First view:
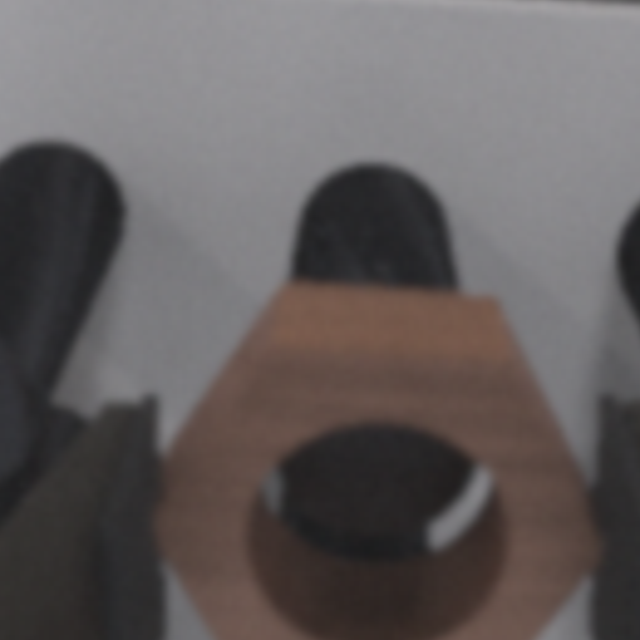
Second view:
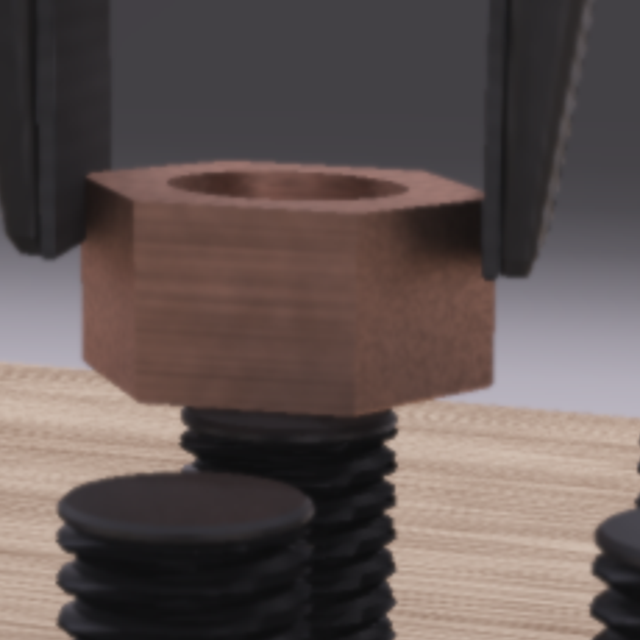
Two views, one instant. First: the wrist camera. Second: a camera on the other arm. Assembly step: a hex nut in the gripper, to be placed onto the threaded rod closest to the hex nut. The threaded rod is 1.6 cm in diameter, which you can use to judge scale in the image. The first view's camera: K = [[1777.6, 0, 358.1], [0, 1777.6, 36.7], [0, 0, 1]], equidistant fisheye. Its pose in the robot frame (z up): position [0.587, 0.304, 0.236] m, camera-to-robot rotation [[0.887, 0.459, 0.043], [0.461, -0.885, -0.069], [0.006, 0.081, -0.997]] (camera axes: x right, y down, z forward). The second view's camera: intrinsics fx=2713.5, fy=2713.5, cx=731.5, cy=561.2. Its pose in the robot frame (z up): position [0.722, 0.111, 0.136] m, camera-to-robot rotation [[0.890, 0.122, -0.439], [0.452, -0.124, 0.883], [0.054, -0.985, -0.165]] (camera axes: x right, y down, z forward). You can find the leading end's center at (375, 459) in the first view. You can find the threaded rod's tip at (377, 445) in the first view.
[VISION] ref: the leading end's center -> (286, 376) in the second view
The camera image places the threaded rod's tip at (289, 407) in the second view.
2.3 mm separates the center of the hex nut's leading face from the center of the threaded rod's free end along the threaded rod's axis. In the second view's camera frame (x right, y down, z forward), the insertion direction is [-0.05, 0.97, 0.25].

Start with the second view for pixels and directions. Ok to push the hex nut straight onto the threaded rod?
Yes. It's lined up and straight, so slide it straight on.
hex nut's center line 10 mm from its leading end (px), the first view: (377, 518)
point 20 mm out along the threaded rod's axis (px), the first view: (381, 569)
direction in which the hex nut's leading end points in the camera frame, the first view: [0.00, -0.16, 0.99]
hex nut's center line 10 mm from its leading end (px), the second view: (288, 236)
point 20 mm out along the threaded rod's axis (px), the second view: (291, 126)
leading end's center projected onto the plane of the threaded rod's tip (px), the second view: (286, 408)
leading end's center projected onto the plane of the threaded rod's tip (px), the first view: (375, 446)
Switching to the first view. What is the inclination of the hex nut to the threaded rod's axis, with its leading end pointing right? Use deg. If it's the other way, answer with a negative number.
0
